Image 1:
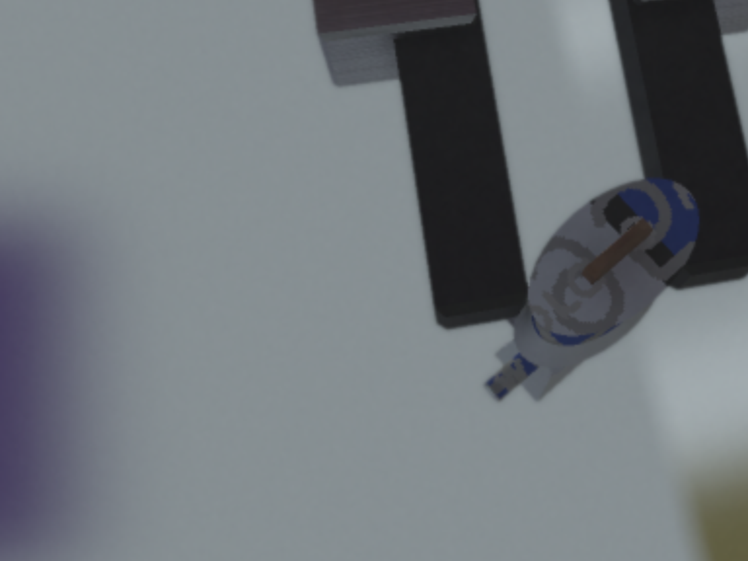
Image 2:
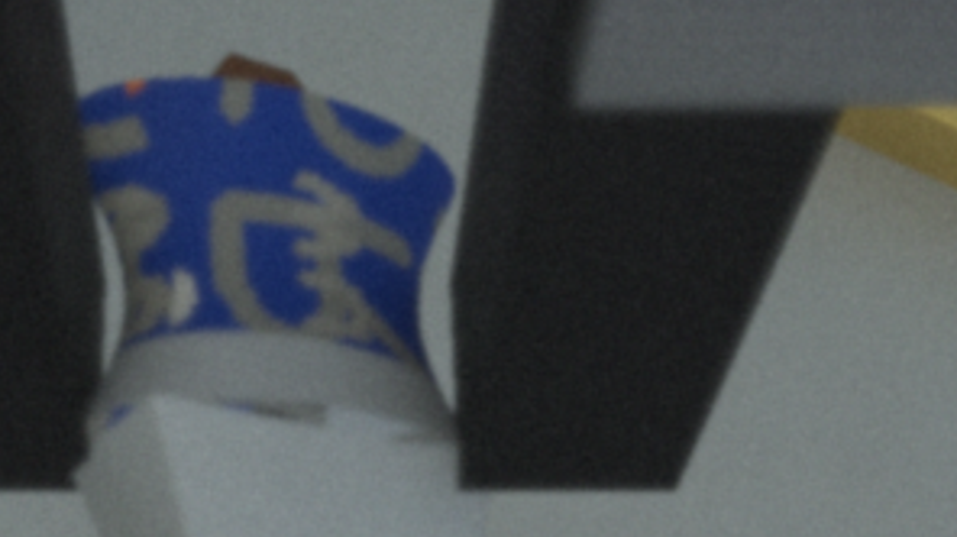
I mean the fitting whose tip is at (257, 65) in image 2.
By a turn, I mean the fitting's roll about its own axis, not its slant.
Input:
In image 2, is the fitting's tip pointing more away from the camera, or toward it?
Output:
Away
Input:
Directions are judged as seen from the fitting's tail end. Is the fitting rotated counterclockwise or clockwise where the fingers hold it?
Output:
Clockwise
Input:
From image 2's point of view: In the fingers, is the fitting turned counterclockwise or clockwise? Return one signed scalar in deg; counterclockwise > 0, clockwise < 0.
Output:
-32
